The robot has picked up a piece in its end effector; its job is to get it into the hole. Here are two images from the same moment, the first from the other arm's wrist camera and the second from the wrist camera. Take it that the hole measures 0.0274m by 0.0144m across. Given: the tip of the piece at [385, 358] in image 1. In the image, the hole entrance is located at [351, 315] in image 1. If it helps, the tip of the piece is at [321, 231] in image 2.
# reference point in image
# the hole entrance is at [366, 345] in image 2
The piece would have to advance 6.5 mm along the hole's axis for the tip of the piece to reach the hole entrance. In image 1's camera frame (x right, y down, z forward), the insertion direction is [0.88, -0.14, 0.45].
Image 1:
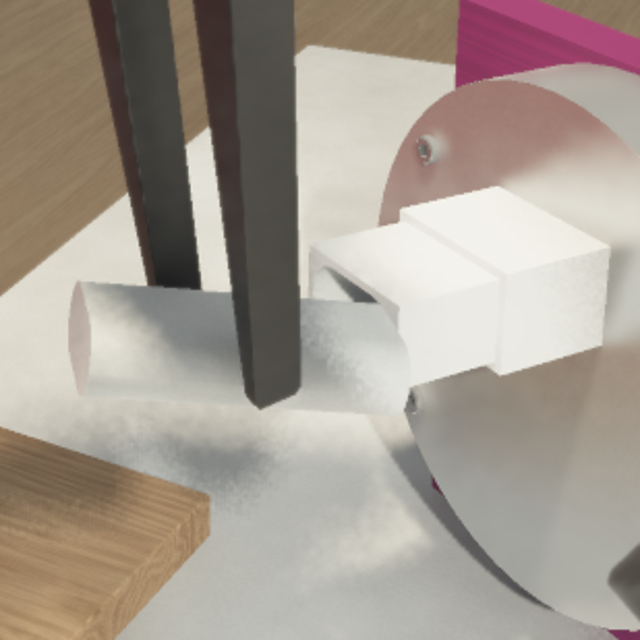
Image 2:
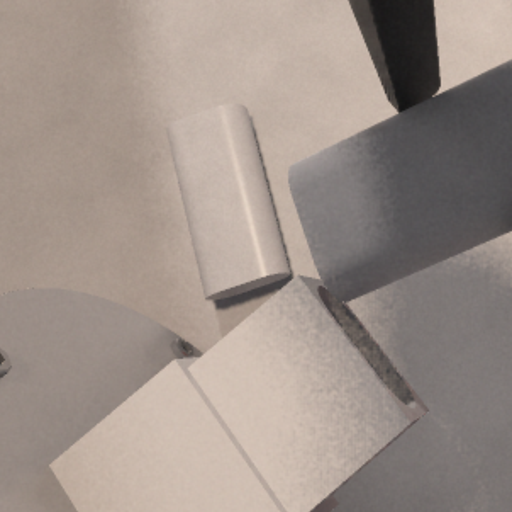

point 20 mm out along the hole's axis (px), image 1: [264, 338]
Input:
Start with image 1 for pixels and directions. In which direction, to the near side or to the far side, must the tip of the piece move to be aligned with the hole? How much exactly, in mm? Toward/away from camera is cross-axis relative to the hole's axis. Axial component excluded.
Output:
18.5 mm to the far side
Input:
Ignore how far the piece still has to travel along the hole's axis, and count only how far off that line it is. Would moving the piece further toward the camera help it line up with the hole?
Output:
No
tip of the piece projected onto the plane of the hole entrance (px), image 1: [414, 350]
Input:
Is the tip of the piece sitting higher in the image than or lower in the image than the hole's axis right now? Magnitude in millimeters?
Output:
9.5 mm lower
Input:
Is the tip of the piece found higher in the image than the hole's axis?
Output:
no
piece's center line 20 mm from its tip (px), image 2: [419, 187]
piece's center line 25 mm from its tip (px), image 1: [255, 349]
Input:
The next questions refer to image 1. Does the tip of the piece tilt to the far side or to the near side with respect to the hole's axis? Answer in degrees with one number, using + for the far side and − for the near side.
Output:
-10.7
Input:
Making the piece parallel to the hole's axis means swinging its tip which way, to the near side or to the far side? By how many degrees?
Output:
10.7 degrees to the far side
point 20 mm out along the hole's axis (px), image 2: [452, 271]
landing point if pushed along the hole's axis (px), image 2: [293, 255]
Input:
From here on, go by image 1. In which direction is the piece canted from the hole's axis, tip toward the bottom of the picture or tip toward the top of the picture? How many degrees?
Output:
18.0 degrees down
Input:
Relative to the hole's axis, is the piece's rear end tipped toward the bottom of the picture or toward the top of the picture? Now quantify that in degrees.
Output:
18.0 degrees up
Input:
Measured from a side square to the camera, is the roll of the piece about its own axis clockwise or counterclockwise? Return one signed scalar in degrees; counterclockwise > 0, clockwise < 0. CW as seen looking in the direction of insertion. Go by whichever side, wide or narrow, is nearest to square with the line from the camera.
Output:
-27.1
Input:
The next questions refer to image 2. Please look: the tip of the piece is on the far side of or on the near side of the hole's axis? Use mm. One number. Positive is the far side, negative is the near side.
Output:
2.5
